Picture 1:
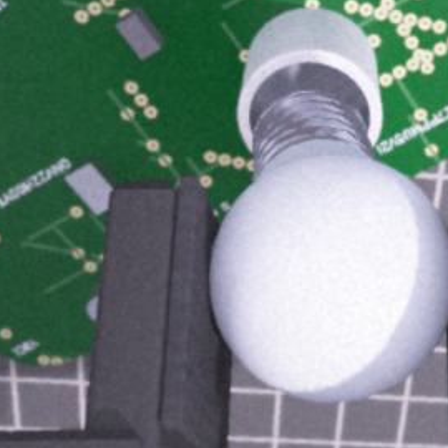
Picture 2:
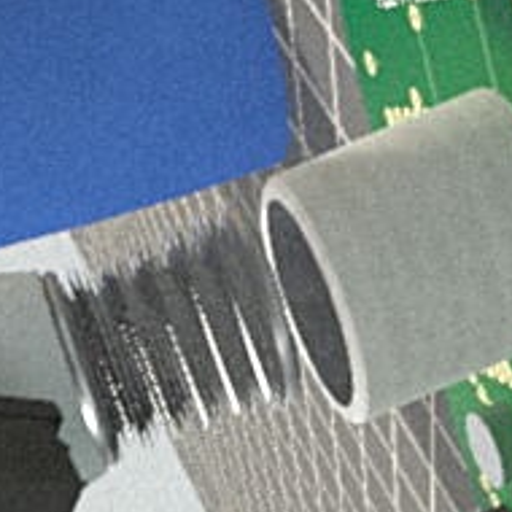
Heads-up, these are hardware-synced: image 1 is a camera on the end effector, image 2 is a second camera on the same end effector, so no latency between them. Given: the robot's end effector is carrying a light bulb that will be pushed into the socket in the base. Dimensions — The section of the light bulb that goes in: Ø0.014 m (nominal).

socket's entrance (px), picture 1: (310, 118)
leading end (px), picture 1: (310, 140)
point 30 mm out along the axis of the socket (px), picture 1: (305, 257)
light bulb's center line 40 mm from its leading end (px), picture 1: (346, 351)
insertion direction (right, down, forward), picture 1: [-0.06, -0.49, 0.87]
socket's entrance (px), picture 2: (308, 305)
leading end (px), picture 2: (271, 301)
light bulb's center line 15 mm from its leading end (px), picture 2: (59, 378)
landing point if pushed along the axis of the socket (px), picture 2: (305, 286)
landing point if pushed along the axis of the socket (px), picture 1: (310, 131)

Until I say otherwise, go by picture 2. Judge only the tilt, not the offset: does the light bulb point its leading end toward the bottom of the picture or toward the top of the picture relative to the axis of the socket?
down

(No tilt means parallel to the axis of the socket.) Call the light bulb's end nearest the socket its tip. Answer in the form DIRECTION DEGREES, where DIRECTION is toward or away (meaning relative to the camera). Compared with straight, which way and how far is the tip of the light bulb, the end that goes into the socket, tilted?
toward 4

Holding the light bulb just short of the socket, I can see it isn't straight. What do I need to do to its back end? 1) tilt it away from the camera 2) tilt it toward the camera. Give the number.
2

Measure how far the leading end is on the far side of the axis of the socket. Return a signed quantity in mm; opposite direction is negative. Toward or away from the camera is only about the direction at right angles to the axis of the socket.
-1.2

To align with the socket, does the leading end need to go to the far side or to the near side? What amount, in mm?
far side, 1.2 mm

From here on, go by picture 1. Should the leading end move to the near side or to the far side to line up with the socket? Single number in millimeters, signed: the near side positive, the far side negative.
1.7
